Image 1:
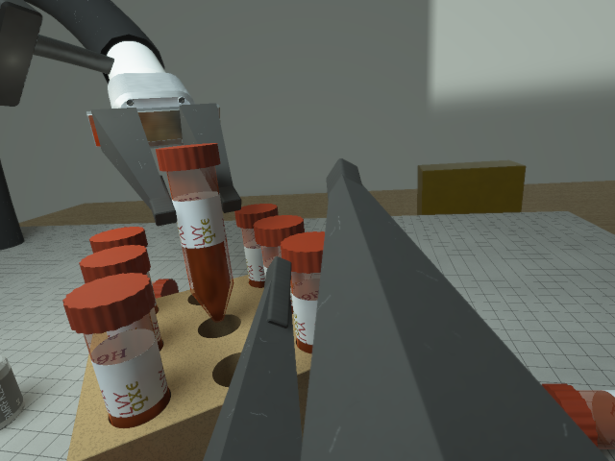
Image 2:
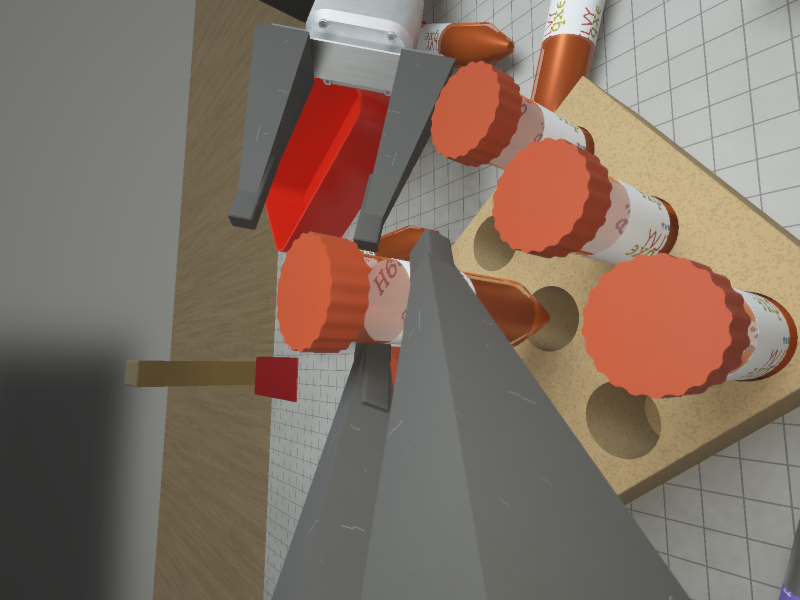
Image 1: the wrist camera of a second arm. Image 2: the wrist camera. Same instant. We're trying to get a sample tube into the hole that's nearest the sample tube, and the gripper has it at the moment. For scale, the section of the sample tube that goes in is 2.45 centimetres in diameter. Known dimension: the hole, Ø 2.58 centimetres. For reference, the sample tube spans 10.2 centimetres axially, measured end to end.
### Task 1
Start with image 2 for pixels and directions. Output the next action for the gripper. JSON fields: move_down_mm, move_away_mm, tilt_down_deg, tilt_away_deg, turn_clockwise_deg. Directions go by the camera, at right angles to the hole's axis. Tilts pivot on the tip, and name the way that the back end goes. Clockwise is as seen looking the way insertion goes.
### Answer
{"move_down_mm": 0.0, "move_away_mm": 0.1, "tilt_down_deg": 0, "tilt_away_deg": 0, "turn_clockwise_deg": 0}
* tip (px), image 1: [218, 319]
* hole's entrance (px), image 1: [219, 325]
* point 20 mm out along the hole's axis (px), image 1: [214, 296]
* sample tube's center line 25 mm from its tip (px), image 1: [211, 282]
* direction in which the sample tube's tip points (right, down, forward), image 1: [0.08, 0.95, 0.30]
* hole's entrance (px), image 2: [549, 318]
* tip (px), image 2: [543, 318]
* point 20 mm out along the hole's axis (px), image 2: [516, 315]
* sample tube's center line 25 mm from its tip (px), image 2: [500, 313]
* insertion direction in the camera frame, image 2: [0.79, 0.09, 0.61]
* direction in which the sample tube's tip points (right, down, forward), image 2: [0.79, 0.09, 0.61]
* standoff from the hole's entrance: 4.0 mm
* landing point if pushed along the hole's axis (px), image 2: [549, 318]
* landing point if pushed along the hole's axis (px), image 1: [219, 325]
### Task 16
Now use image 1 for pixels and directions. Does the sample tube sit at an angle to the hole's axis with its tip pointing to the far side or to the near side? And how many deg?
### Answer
0°
